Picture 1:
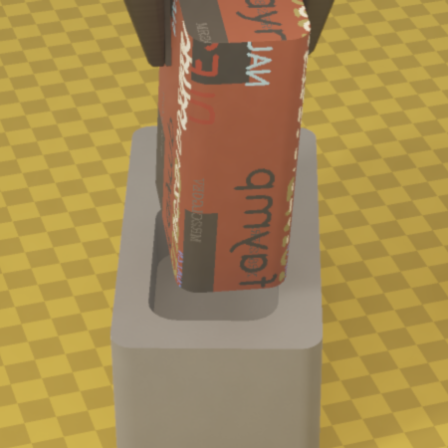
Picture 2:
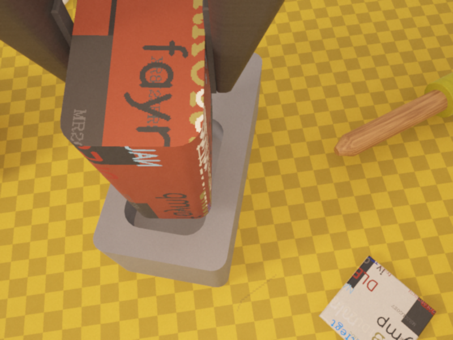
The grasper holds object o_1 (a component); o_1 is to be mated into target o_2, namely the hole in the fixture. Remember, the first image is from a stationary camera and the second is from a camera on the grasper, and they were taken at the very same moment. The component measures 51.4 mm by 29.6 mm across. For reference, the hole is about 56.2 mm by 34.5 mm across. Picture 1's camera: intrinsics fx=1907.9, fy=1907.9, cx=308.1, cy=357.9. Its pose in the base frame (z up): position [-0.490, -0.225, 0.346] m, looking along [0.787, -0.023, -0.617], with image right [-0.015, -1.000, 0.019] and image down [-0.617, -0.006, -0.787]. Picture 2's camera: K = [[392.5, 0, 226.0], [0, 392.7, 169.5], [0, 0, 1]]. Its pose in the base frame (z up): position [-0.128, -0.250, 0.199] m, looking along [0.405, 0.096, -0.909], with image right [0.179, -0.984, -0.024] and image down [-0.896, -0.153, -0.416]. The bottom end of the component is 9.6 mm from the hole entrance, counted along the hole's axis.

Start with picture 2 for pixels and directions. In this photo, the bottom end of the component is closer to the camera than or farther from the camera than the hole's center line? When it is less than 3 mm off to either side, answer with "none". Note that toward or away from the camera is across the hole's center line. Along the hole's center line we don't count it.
none
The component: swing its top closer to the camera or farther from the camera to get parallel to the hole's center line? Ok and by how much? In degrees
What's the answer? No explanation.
7° farther
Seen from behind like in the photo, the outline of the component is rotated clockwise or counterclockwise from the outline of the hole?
counterclockwise
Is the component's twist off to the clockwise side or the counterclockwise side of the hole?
counterclockwise
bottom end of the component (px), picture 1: x=219, y=226
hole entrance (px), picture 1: x=215, y=258
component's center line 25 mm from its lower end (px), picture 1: x=223, y=154
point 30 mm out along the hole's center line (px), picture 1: x=213, y=165
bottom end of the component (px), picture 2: x=176, y=157
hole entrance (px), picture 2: x=175, y=169
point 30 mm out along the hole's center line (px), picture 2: x=164, y=135
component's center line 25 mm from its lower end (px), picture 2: x=168, y=133
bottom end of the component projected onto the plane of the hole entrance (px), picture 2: x=179, y=167
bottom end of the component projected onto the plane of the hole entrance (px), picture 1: x=219, y=256
